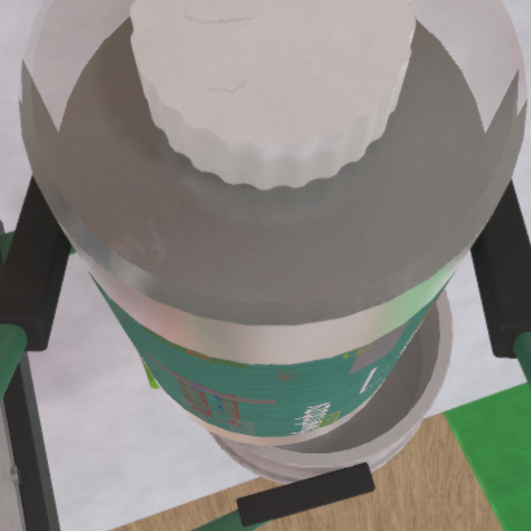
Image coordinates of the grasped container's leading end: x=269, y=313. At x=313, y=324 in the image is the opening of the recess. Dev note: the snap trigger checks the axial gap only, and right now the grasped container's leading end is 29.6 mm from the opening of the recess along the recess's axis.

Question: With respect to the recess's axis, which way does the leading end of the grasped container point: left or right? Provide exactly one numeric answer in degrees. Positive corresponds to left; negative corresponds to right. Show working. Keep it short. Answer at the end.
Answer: Leading end at x=269, y=313
50 mm back along its center line: x=269, y=249
If it were straight, that would be at x=263, y=249
The difference has a component of 5.9 px right
At about 5.28 px/mm, that's 5.9 / 5.28 = 1.1 mm
Its back end leans asin(1.1 / 50) = 1° that way, so its leading end points left
Final answer: +1
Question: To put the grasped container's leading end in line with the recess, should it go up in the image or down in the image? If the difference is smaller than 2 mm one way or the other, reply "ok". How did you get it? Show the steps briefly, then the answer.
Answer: Leading end at x=269, y=313, recess at x=313, y=324
Gap along the axis ≈ 29.6 mm
Pushed straight in, it lands at x=271, y=340
Its miss has a component of 15.4 px down in the image
Scale that way ≈ 3.67 px/mm
Offset = 15.4 / 3.67 = 4.2 mm
Final answer: up
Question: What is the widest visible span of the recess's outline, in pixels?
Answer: 252 px
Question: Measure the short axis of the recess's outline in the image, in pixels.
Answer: 244 px
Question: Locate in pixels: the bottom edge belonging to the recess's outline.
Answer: x=316, y=453
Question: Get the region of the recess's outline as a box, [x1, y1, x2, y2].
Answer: [188, 207, 439, 453]
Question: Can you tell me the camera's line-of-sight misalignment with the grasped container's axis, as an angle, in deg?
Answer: 14°
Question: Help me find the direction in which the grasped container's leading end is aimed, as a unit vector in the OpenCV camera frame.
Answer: [0.02, 0.35, 0.94]
